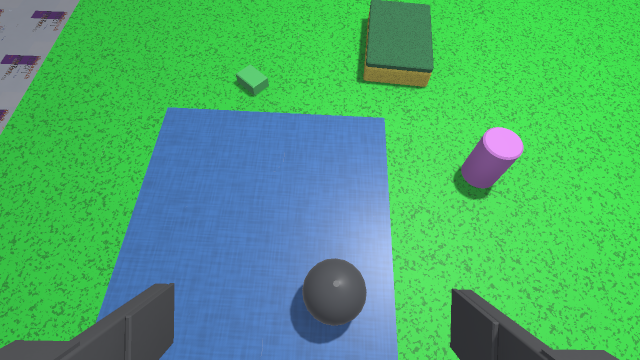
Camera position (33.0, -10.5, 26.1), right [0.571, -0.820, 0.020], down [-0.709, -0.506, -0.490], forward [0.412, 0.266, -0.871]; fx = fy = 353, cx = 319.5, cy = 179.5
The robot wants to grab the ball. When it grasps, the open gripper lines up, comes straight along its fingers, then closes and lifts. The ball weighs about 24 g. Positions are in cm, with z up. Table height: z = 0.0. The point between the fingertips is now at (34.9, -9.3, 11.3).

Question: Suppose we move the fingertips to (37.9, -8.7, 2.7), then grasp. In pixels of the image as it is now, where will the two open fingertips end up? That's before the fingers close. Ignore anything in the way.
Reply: (249, 287) and (417, 291)

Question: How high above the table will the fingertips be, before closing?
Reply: 2.7 cm

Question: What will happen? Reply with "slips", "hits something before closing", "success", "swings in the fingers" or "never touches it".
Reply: success
